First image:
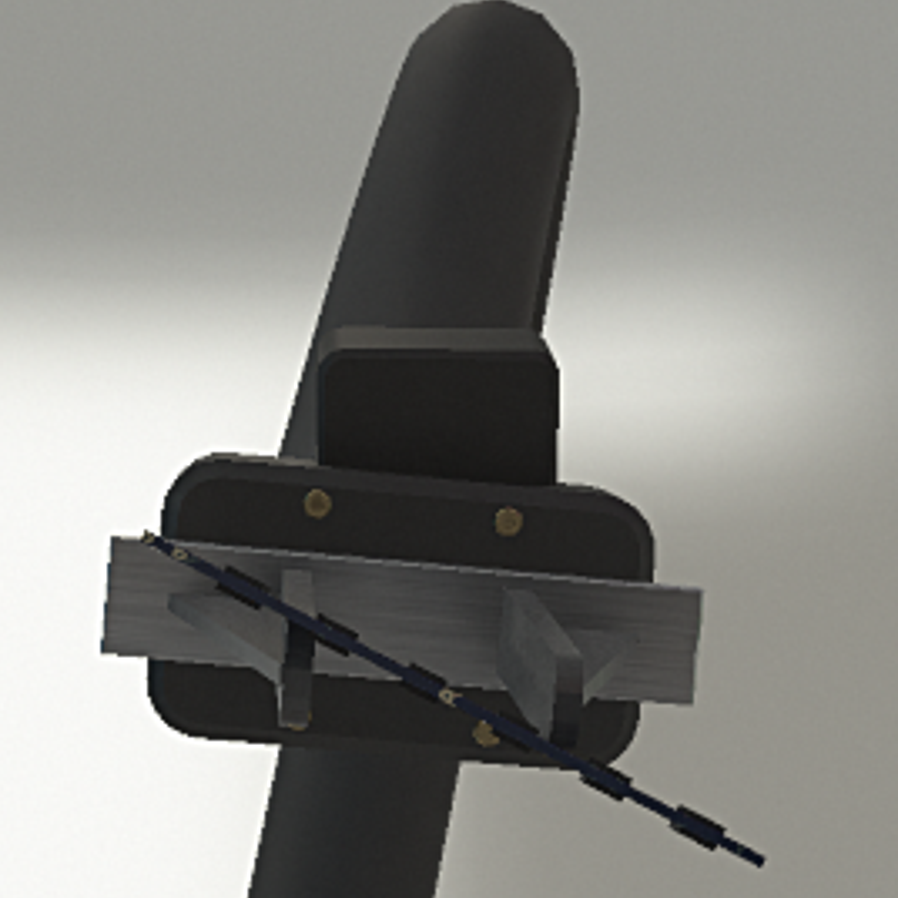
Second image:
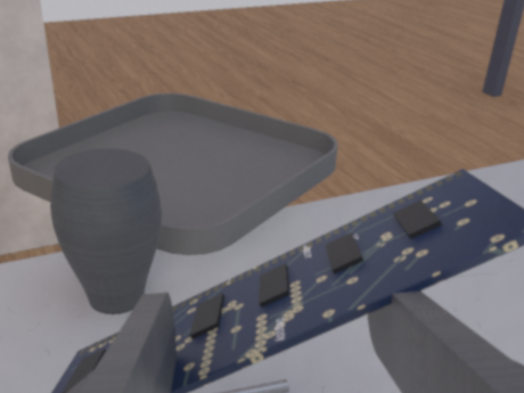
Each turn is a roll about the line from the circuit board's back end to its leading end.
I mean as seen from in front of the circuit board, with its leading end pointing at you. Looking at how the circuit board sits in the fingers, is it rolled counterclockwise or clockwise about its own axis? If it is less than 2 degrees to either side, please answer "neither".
clockwise
